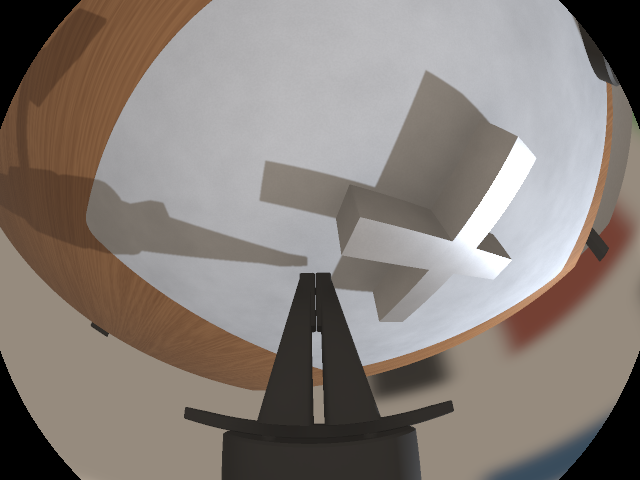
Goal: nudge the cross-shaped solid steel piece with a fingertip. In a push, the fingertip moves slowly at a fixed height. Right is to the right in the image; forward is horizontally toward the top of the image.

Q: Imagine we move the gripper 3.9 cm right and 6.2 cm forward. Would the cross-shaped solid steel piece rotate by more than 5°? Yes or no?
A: Yes

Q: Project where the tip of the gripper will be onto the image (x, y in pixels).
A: [400, 184]
